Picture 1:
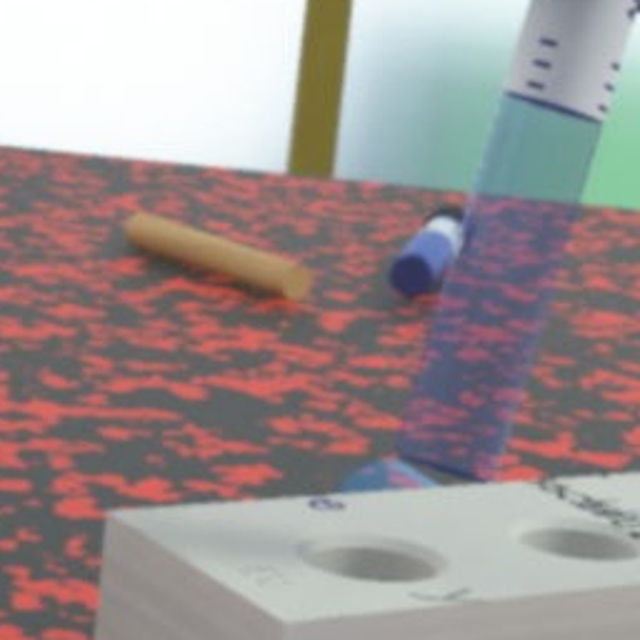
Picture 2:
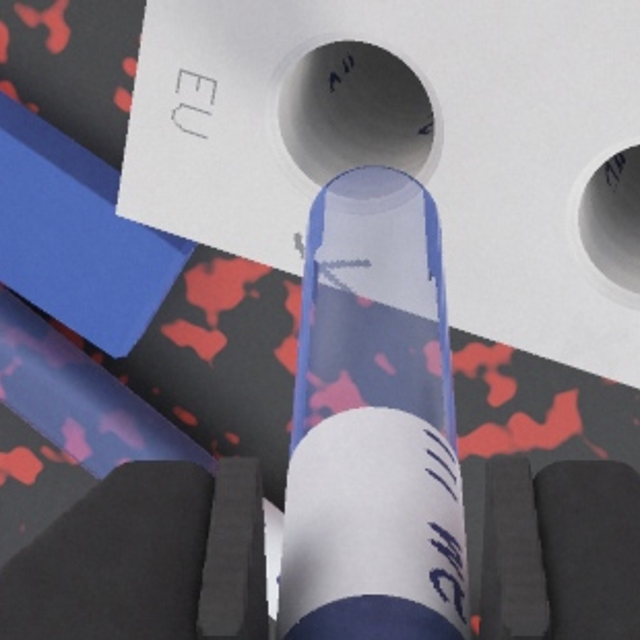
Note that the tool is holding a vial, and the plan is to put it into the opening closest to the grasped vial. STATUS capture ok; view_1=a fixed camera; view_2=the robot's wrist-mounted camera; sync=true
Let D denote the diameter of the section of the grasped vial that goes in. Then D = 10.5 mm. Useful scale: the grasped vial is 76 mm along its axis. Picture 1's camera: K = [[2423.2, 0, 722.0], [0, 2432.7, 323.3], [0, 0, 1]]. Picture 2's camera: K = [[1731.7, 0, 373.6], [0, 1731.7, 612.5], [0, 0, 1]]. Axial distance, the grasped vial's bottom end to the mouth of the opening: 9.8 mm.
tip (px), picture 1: (443, 468)
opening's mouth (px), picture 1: (372, 557)
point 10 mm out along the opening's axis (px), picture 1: (384, 461)
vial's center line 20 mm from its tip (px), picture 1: (501, 276)
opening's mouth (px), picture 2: (352, 126)
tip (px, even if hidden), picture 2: (374, 224)
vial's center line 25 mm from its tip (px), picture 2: (374, 380)
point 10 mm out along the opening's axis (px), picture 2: (319, 171)
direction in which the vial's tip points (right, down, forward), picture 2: [0.00, -0.60, 0.80]
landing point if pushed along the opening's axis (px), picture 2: (402, 178)
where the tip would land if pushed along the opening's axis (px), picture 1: (431, 562)

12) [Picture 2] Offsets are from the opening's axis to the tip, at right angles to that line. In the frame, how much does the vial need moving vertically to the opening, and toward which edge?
4.1 mm, toward the top edge

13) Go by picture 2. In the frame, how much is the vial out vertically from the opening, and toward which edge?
4.1 mm, toward the bottom edge

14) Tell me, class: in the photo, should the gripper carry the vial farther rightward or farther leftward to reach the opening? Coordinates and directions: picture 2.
It should carry it farther leftward.

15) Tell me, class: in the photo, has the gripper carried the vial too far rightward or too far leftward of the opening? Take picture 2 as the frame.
It has carried it too far rightward.

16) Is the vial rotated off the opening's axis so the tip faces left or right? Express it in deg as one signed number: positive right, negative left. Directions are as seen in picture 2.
-14

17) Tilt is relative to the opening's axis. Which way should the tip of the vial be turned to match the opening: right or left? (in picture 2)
Right

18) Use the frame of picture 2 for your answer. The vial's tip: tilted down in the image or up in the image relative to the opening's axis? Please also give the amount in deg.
1° up

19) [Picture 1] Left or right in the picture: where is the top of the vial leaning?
Right

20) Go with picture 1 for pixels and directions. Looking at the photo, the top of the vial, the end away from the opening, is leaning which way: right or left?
right
